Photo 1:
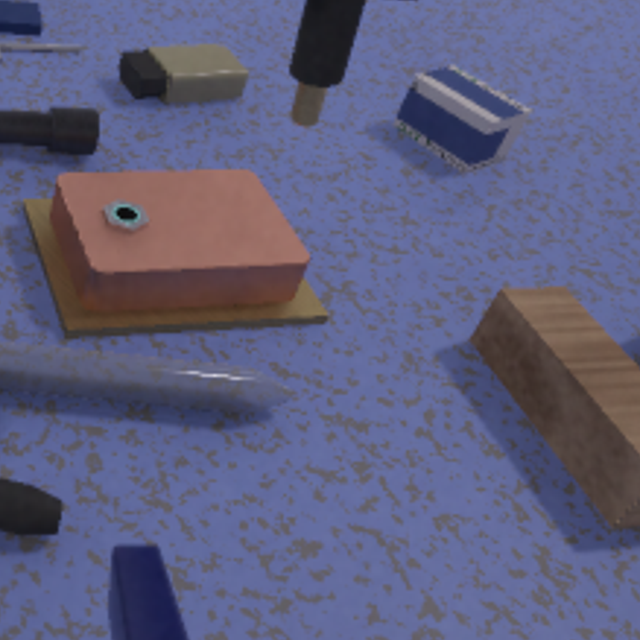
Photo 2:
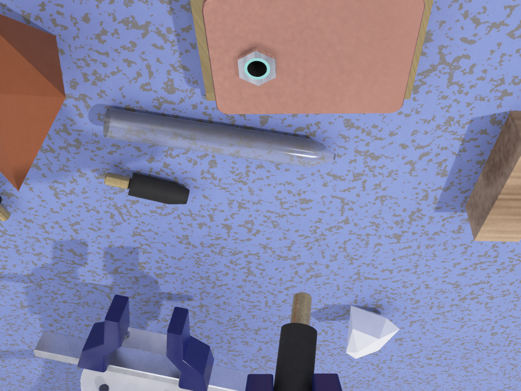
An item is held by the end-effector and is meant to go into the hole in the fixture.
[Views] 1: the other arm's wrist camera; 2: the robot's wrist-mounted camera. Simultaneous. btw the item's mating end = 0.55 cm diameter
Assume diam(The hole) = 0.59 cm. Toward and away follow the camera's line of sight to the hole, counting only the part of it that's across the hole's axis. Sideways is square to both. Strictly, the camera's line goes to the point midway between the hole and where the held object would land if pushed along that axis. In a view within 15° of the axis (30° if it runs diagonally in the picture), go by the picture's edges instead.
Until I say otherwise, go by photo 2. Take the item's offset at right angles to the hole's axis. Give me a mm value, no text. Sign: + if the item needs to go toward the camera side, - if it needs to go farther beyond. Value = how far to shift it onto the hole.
38.6

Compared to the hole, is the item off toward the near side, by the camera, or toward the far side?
Toward the far side, 38.6 mm.

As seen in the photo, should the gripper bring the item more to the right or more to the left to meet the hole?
It should bring it more to the left.

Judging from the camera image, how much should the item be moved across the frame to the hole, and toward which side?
15.1 mm toward the left

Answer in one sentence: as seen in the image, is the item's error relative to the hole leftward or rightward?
Its error is rightward.

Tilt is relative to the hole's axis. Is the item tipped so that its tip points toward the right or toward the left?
Its tip points toward the right.

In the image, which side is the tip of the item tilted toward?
Right
